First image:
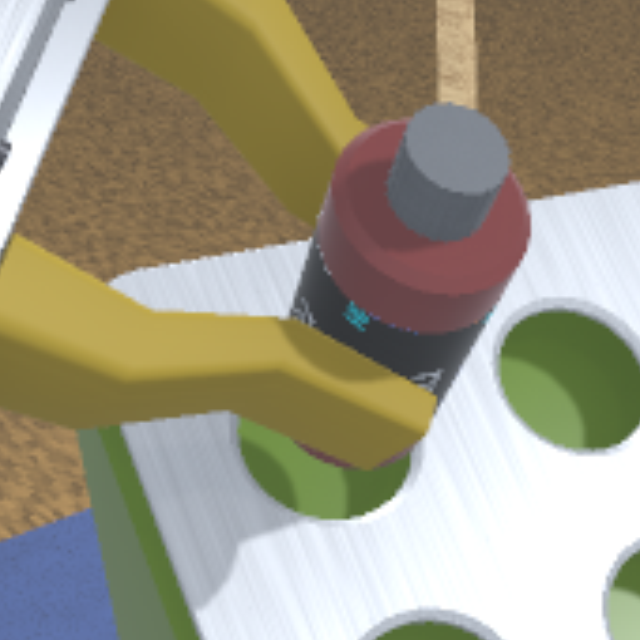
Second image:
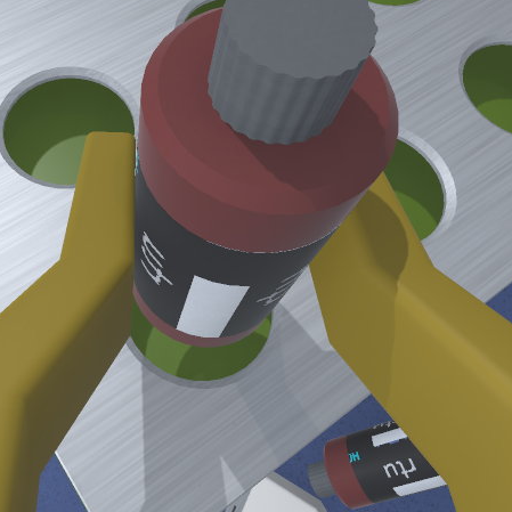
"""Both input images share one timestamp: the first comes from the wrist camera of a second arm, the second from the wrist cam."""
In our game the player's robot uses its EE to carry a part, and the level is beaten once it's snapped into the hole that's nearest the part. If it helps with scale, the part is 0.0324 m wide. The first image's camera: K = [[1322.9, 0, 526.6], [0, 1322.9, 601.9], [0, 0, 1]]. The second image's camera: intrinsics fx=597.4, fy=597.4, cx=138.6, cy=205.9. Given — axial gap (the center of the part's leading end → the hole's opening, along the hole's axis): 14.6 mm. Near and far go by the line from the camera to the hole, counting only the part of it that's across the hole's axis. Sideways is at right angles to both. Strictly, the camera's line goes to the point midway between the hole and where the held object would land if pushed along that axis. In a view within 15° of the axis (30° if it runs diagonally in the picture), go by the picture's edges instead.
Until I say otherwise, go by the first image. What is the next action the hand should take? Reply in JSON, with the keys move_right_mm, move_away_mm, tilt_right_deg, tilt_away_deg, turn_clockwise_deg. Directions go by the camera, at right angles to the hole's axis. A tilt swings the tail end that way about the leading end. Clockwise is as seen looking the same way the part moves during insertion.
{"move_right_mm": -1.0, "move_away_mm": -1.2, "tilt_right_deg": 0, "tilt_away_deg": 0, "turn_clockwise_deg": 0}
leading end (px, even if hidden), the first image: [349, 400]
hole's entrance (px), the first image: [328, 435]
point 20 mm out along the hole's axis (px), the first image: [347, 390]
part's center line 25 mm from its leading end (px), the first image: [377, 336]
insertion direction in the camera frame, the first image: [-0.32, 0.34, 0.88]
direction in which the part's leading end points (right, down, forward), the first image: [-0.32, 0.34, 0.88]
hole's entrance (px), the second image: [199, 302]
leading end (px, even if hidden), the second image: [202, 276]
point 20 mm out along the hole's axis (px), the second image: [210, 273]
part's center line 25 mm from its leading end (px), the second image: [219, 230]
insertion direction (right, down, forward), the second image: [-0.04, 0.45, 0.89]
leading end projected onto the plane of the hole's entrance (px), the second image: [194, 297]
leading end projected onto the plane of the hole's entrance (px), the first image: [335, 433]
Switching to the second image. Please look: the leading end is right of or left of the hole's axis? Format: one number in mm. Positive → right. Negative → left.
-1.4
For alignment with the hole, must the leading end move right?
yes
